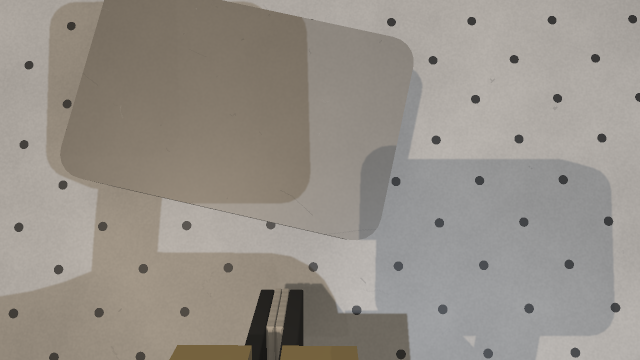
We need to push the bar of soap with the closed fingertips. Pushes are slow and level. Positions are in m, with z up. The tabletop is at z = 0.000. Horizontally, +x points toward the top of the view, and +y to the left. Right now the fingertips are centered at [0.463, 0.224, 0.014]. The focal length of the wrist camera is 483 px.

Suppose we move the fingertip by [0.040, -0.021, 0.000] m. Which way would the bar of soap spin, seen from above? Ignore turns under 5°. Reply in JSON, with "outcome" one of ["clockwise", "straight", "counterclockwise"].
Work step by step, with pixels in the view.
The push goes from [282, 326] to [362, 169].
In the view, it goes mostly up.
The center of mass is at [246, 118].
The push's line passes right of the center of mass.
Pushing up, right of the center of mass, turns it counterclockwise.
Answer: {"outcome": "counterclockwise"}
